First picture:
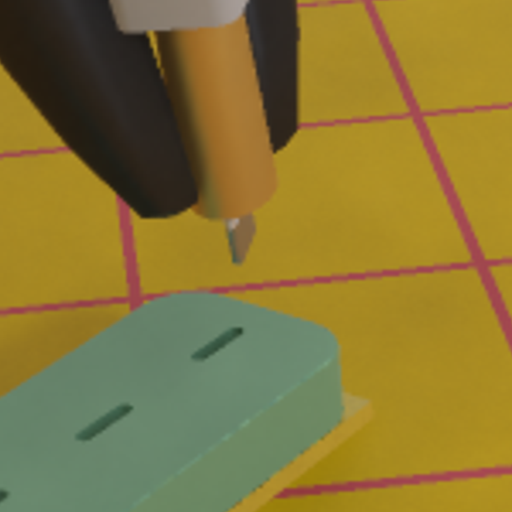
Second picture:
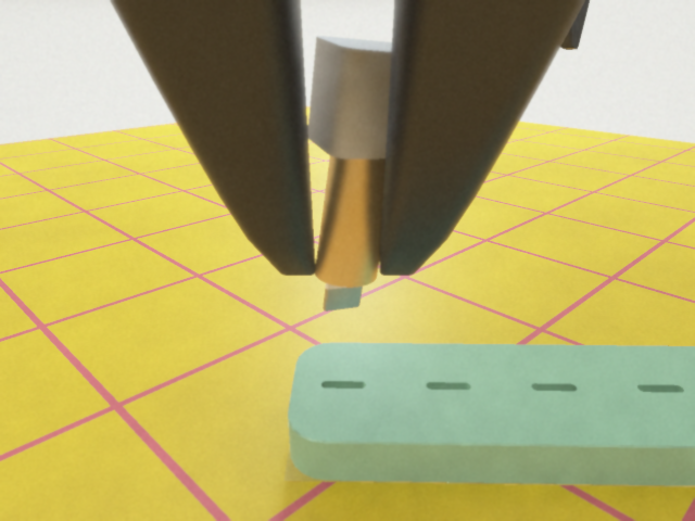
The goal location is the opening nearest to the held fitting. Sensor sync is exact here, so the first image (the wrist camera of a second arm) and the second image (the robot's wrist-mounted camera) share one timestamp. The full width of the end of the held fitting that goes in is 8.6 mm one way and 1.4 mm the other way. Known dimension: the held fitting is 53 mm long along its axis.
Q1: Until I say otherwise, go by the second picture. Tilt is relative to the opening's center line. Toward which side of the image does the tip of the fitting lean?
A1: Left
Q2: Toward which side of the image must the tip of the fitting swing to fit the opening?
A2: Right
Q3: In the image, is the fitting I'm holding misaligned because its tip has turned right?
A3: No
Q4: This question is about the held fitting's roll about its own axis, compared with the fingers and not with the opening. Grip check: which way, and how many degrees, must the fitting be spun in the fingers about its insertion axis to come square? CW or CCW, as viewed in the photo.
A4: CW 24°
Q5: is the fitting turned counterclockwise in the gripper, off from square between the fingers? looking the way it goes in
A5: yes
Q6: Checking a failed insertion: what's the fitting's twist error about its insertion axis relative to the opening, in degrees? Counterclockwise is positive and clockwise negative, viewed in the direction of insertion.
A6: 25°
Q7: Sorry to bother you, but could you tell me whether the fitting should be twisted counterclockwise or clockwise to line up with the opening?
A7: Clockwise
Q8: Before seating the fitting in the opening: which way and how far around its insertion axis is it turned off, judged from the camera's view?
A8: counterclockwise 25°
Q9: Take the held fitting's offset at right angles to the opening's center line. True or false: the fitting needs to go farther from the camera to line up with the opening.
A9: False
